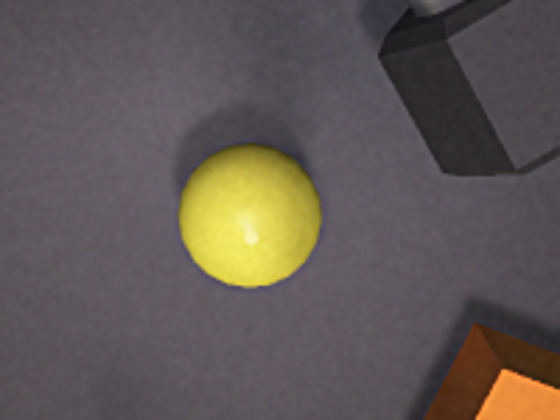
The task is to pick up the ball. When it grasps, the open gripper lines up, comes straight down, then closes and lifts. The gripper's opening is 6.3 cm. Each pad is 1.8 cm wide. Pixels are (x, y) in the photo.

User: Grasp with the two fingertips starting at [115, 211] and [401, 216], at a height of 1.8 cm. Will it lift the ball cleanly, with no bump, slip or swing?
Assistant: Yes.
